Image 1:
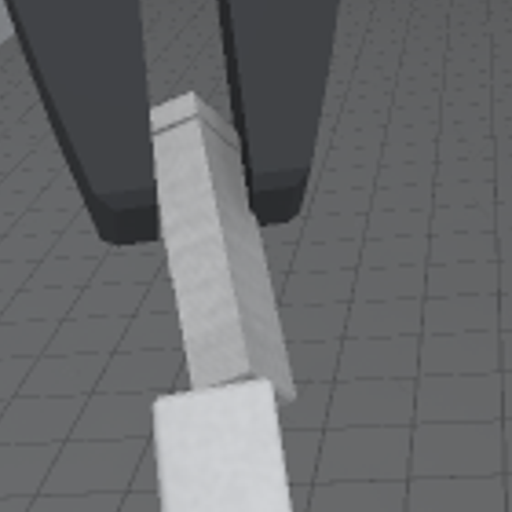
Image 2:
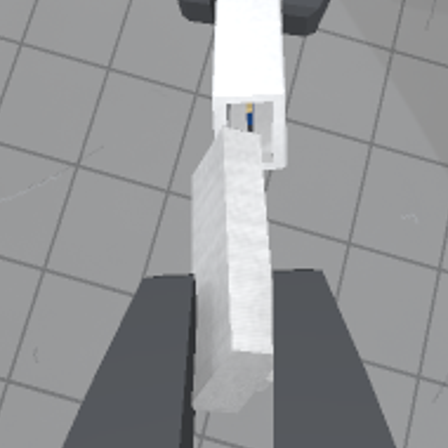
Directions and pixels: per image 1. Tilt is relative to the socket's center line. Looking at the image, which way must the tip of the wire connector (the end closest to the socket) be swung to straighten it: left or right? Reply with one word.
left
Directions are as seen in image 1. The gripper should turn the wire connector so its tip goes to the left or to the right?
So the tip goes to the left.
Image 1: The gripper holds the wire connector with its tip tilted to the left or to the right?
The tip is tilted to the right.
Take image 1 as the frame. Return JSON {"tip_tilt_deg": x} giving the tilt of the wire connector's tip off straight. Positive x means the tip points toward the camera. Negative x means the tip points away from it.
{"tip_tilt_deg": 5}
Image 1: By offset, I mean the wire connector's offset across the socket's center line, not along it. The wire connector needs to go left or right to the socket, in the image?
Left
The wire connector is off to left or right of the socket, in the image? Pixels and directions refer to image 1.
Right
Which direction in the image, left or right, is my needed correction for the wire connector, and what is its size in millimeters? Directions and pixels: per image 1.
Left, 2.7 mm
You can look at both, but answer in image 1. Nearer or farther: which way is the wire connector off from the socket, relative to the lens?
Farther
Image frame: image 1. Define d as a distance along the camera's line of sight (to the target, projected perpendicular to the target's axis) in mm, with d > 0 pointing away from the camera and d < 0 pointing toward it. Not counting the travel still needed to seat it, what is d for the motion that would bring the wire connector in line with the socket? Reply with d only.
-2.3
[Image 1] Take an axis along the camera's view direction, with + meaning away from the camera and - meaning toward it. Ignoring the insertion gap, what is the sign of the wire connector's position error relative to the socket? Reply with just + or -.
+
